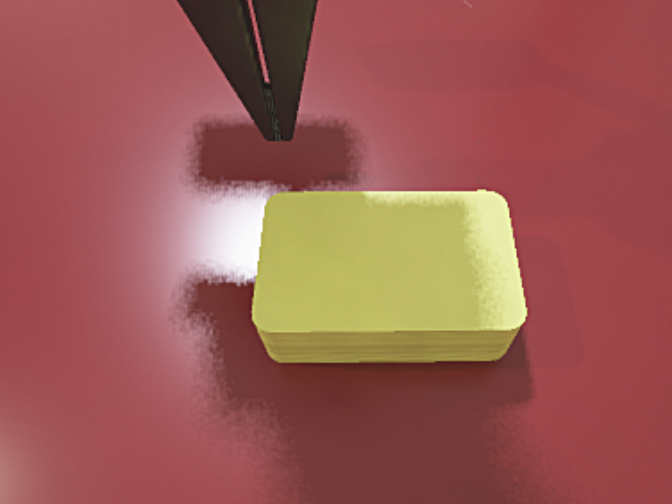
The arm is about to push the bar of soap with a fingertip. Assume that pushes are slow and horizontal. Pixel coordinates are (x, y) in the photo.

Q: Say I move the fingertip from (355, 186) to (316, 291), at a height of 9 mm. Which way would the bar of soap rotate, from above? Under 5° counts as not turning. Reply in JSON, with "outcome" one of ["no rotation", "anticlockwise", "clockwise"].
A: {"outcome": "anticlockwise"}
